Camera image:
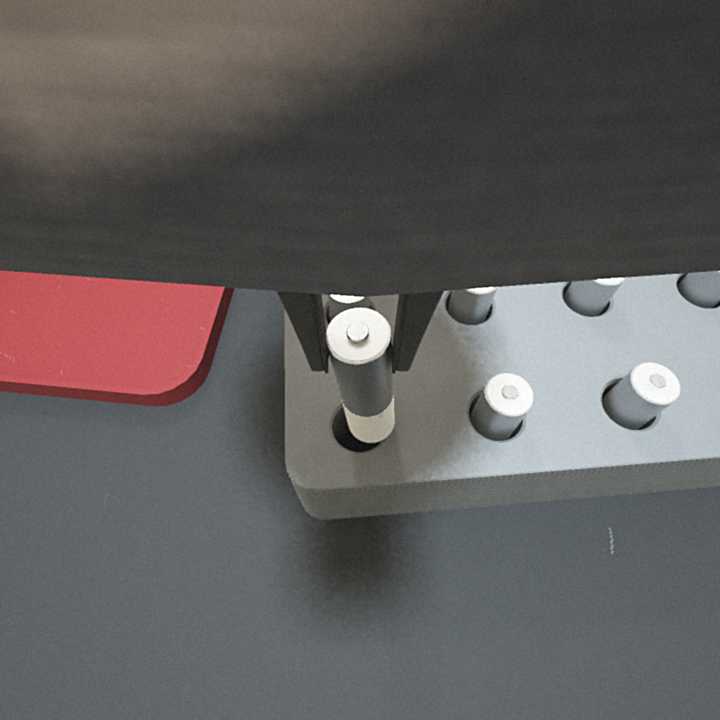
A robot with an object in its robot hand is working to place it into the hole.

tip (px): [371, 421]
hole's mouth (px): [359, 425]
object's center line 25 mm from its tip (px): [365, 385]
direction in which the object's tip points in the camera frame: [0.08, 0.47, 0.88]
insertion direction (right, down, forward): [0.00, 0.49, 0.87]
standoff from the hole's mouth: 3 mm
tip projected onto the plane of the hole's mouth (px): [371, 425]
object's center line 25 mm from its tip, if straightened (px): [373, 383]

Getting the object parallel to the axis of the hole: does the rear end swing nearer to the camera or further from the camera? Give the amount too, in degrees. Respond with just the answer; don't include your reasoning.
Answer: 1° further

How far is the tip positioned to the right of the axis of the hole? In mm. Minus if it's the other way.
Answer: 4

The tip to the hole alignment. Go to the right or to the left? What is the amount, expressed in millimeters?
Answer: 4 mm left

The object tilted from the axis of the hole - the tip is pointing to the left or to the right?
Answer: right

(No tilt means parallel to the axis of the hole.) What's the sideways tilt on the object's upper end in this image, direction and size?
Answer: Left, 4°
